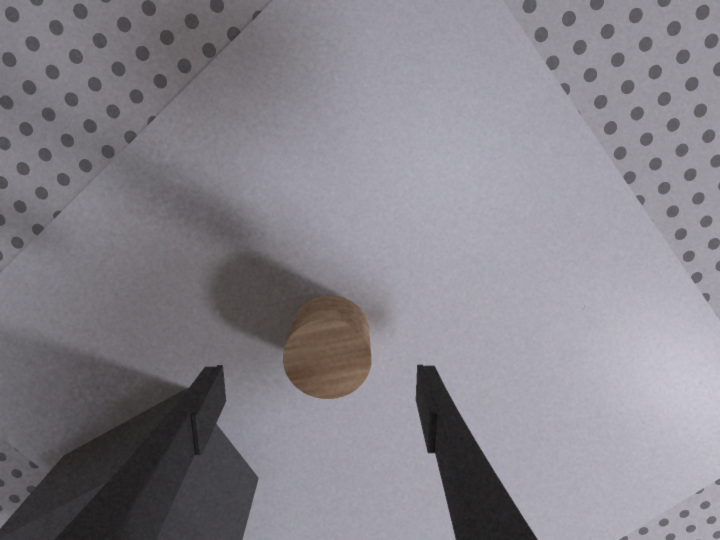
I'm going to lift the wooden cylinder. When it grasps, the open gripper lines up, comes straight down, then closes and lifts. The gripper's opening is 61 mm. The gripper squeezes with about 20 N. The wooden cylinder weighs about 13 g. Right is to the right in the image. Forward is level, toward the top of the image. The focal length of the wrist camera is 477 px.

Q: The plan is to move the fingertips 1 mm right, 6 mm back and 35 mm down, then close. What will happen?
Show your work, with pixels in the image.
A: Open fingertips: (252, 350) and (407, 350)
Their height above the table: 15 mm
Way in: clear.
The fingers overlap it by 11 mm from their tips.
Width at the pads: 32 mm
Once gripped, the pads press on it head-on.
Weight: about 13 g
Center of mass: (328, 345), 1 mm horizontally from the middle of where it's gripped
The pads can hold that.
Answer: It's held firmly, and lifts cleanly.
